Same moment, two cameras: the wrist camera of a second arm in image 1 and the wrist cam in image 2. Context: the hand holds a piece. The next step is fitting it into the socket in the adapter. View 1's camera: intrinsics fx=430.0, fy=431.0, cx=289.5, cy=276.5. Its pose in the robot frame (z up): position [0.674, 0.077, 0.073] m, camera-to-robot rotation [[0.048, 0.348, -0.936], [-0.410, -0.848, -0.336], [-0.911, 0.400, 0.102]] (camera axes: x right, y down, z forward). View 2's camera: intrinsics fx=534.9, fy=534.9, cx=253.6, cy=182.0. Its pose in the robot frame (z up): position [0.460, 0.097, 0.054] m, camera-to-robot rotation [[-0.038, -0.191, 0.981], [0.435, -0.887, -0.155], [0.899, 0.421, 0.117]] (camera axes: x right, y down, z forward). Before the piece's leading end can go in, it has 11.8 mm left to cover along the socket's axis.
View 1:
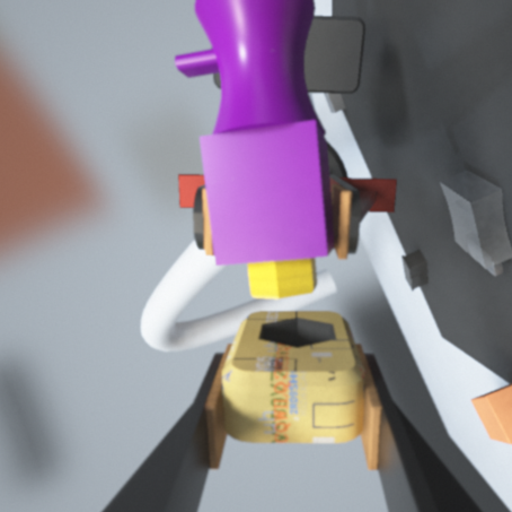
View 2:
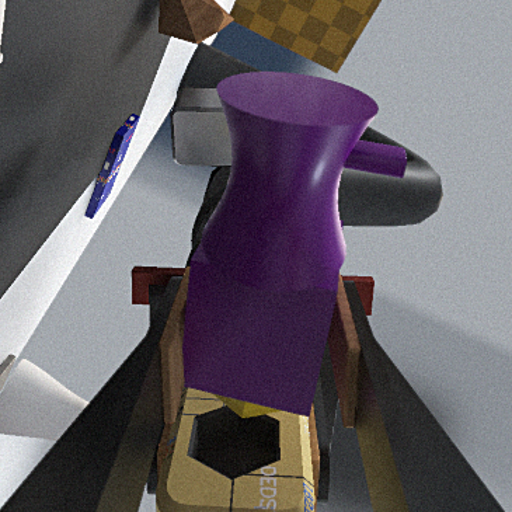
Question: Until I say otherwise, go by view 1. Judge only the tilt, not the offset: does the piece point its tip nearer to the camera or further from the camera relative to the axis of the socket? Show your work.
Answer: If it were straight, the piece would be seen about 74° from end-on
It's seen about 80° from end-on
Its tail end leans 80 - 74 = 6° further from the camera, so its tip points nearer to the camera
So: nearer

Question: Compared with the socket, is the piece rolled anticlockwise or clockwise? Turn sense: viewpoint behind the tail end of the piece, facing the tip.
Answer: clockwise

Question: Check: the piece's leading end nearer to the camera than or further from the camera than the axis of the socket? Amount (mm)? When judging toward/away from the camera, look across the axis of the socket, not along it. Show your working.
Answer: View 1: tip at [285, 292], socket at [297, 331]
View 2: tip at [250, 388], socket at [235, 437]
Let g be the gap along the axis, d the offset away from view 1's camera, and s the offset to the right in view 1
s ≈ -3.1 mm
In view 1 it looks 10.2 mm out along the axis: 0.94 g + 0.35 d = 10.2
In view 2 it looks 10.1 mm out along the axis: 0.73 g - 0.69 d + 0.02 s = 10.1
Solving: g = 11.7 mm, d = -2.3 mm
So: 2.3 mm nearer

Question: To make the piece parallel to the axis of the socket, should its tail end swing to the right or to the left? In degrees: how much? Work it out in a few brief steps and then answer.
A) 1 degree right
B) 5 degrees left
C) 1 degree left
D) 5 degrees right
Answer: Tip at [285, 292]
50 mm back along its center line: [264, 92]
If it were straight, that would be at [283, 86]
The difference has a component of 19.3 px to the left
At about 4.15 px/mm, that's 19.3 / 4.15 = 4.7 mm
Its tail end leans asin(4.7 / 50) = 5° that way, so its tip points to the right
So: D
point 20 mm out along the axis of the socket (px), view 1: [297, 259]
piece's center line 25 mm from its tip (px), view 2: [265, 296]
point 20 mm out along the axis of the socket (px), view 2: [237, 363]
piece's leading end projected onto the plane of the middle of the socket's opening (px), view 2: [249, 430]
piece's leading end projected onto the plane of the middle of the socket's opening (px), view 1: [285, 334]

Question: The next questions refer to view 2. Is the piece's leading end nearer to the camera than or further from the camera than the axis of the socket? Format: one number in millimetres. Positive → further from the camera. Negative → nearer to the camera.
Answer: +2.2

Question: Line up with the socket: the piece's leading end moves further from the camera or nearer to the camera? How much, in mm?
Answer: 2.2 mm nearer
